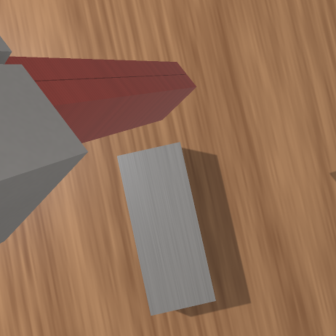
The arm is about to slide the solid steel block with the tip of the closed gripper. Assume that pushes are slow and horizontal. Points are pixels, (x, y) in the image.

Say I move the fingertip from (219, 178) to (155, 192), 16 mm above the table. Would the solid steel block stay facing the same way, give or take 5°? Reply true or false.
false

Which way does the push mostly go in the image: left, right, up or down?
left
